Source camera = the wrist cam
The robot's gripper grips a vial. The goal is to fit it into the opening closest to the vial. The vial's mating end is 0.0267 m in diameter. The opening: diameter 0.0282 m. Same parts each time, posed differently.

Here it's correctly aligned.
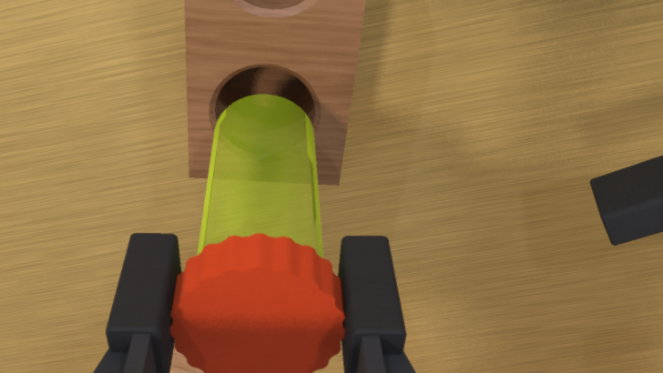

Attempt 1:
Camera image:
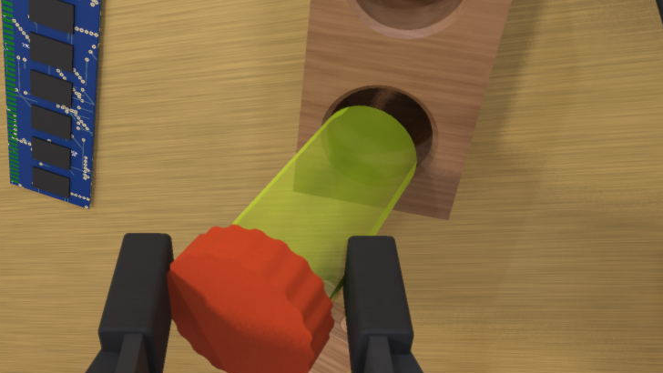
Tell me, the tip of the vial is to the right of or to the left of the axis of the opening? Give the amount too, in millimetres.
left, 1.8 mm

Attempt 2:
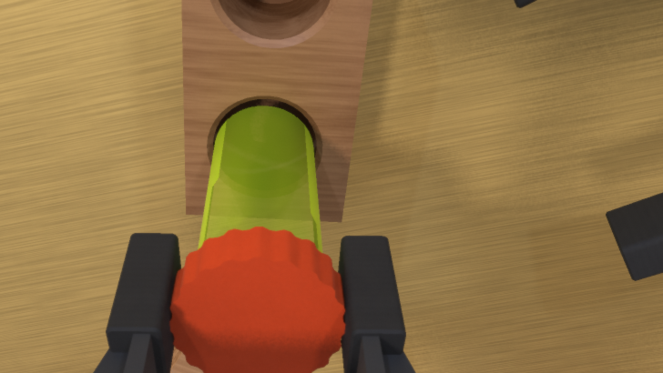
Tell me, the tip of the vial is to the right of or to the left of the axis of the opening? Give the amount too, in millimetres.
left, 0.2 mm
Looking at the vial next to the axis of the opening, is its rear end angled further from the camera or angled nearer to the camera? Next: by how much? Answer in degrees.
0 deg

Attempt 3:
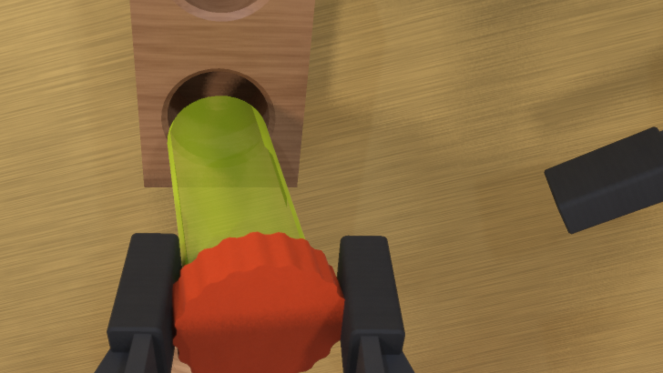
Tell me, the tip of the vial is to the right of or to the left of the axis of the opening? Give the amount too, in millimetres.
left, 0.4 mm
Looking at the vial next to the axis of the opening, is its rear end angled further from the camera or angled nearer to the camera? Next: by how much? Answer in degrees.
0 deg

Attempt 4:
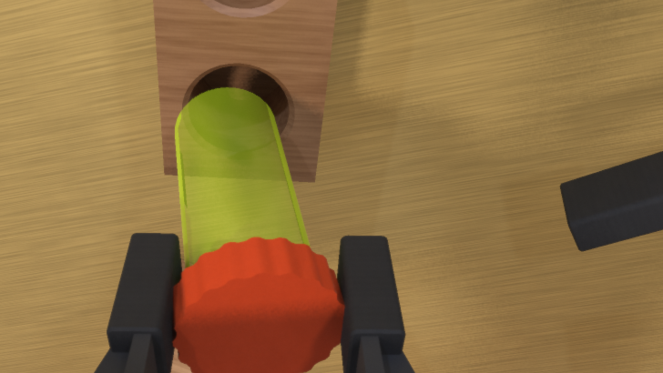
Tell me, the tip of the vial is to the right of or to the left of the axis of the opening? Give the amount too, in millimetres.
left, 3.1 mm
